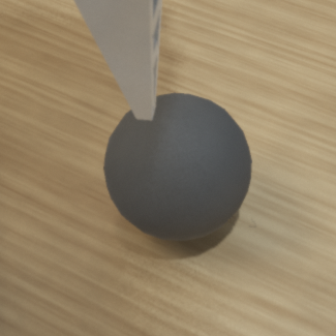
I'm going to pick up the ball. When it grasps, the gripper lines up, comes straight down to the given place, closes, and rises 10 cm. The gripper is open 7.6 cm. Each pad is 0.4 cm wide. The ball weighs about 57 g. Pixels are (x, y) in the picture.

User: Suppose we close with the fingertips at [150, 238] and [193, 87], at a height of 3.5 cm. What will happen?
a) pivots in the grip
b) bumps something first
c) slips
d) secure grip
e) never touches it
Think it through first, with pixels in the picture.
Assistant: Way in: clear.
The fingers overlap it by 2.2 cm from their tips.
Width at the pads: 5.4 cm
Once gripped, the pads press on it about 10° from head-on.
Weight: about 57 g
Center of mass: [178, 167], 0.2 cm horizontally from the middle of where it's gripped
The pads can hold that.
Answer: d
